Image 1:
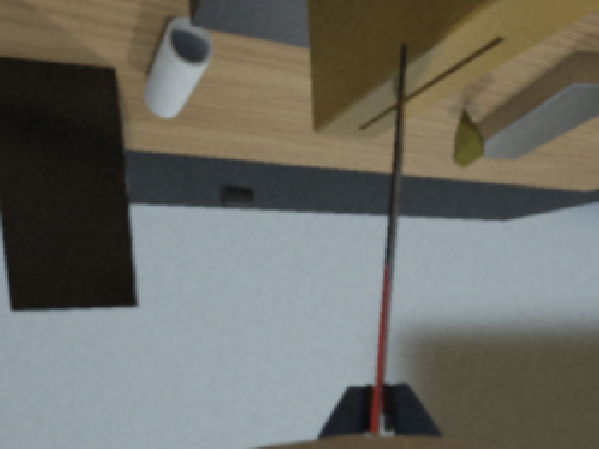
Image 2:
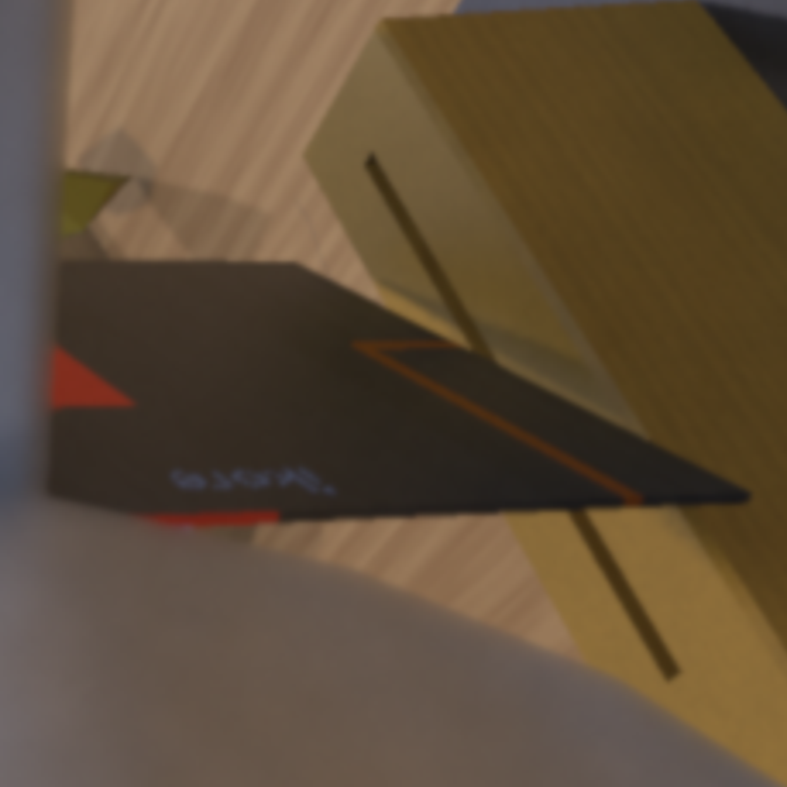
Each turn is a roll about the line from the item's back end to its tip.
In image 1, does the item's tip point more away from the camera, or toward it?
away

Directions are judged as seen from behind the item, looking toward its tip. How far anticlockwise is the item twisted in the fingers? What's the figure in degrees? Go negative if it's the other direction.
+2

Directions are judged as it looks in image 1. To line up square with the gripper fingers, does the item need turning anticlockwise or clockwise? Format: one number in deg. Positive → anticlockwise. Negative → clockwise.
-2

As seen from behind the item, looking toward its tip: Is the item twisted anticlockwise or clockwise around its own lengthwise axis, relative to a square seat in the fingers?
anticlockwise

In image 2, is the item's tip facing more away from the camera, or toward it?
away
